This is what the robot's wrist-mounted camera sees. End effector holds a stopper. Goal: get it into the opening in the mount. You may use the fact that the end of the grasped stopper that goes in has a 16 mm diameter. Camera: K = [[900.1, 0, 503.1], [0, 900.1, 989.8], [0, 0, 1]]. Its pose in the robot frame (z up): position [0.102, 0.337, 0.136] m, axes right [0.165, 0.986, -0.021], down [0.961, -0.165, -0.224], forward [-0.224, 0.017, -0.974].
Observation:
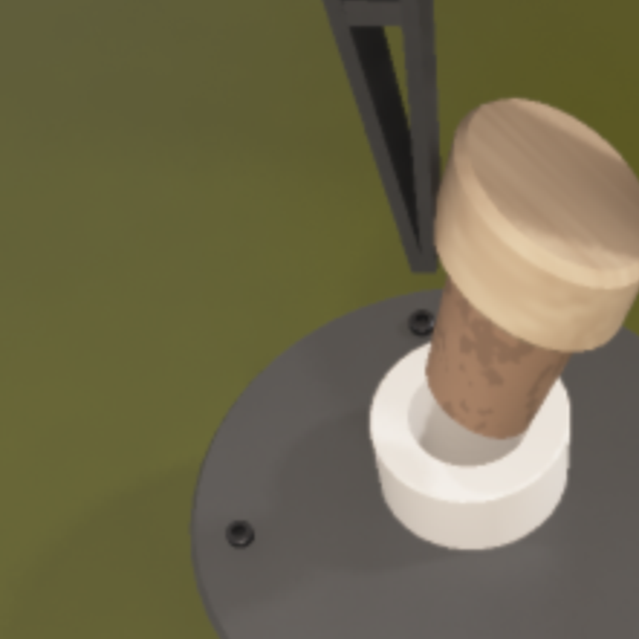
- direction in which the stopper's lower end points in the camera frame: [-0.36, 0.25, 0.90]
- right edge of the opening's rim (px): [531, 410]

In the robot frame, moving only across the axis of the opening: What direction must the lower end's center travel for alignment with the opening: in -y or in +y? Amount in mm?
-y, 0.9 mm

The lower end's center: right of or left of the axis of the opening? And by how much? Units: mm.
right, 1.7 mm

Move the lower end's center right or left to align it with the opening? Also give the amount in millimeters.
left, 1.7 mm

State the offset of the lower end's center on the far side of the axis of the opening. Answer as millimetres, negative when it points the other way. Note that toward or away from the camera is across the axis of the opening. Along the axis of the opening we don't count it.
-7.1

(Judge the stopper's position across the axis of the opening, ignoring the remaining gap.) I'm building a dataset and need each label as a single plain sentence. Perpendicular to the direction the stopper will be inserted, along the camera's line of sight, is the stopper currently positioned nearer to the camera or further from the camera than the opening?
It is positioned nearer to the camera.

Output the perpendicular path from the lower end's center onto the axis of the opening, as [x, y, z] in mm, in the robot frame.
[-7.3, -0.9, 0.0]
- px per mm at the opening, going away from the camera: 6.1

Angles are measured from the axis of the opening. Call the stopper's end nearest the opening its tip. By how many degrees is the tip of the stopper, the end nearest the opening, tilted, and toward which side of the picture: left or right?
23° to the left

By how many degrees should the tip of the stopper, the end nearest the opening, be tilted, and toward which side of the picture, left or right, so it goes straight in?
23° to the right

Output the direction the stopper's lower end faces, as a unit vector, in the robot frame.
[-0.02, -0.39, -0.92]
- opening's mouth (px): [469, 414]

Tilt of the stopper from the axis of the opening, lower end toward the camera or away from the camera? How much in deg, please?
toward, 1 degree
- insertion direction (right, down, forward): [0.02, 0.22, 0.97]
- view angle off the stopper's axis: 52 degrees
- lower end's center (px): [481, 389]
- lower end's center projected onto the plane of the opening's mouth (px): [484, 457]

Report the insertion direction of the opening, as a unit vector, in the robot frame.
[0.00, 0.00, -1.00]
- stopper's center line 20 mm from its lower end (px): [547, 223]
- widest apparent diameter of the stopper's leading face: 123 px
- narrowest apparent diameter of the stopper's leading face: 81 px
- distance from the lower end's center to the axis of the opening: 7.3 mm
